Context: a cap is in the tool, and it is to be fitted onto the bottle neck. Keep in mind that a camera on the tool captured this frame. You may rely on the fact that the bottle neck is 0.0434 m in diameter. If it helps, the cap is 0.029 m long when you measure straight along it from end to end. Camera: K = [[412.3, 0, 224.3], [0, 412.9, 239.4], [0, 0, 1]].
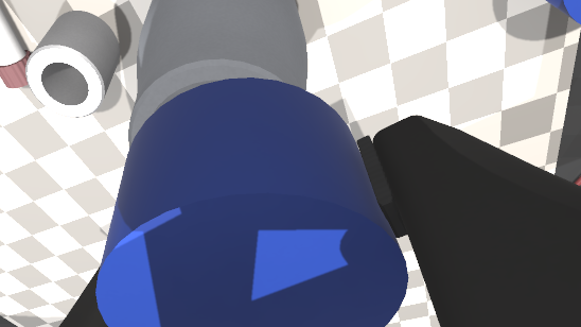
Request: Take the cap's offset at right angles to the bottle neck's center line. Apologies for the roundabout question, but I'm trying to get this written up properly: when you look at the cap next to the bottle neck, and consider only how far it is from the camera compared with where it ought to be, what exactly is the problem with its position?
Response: It's too close to the camera
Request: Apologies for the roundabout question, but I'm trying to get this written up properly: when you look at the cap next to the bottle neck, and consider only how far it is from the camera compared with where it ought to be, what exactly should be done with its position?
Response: Move it farther from the camera
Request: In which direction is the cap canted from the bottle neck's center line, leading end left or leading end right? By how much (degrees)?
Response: left, 2°
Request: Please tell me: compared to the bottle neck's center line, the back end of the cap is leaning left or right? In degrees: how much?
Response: right, 2°
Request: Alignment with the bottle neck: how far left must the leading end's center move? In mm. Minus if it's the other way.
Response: 4.8
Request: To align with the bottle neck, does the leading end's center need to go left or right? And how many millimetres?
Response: left, 4.8 mm
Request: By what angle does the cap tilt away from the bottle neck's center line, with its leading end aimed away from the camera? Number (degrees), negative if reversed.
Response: 1
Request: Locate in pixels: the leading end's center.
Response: (241, 188)
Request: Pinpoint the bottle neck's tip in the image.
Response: (220, 151)
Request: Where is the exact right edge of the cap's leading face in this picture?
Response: (356, 186)
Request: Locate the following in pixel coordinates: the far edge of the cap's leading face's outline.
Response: (239, 262)
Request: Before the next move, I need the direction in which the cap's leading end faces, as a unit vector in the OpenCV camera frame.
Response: [-0.02, -0.73, 0.69]
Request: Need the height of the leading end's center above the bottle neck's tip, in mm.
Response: 16.5 mm
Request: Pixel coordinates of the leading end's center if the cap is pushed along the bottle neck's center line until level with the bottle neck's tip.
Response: (240, 141)
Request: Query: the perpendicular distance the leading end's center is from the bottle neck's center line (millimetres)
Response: 5.6 mm
